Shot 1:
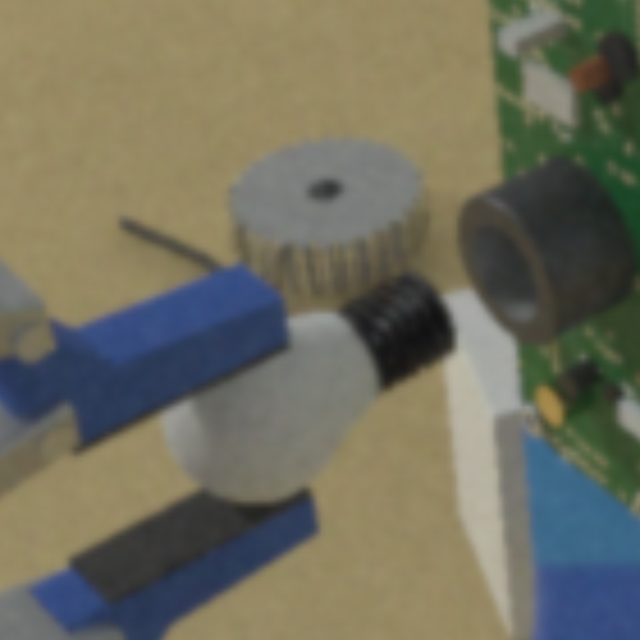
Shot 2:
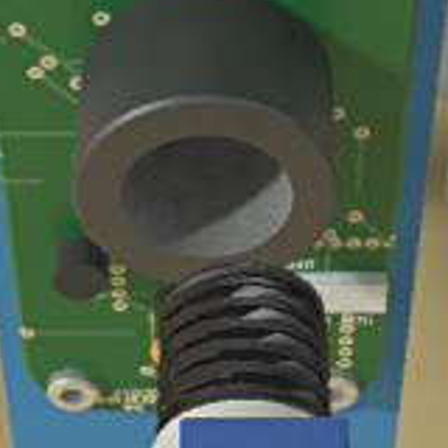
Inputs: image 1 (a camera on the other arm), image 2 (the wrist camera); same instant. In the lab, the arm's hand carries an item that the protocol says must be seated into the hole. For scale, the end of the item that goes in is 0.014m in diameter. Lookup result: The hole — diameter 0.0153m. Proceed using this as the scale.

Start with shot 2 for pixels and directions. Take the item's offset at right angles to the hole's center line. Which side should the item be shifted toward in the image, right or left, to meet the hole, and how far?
Left, 3.1 mm
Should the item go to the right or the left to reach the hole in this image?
The left
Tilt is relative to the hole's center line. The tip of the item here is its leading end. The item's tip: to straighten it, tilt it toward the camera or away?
Away, by 2°.
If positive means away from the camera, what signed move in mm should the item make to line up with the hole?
+2.4 mm
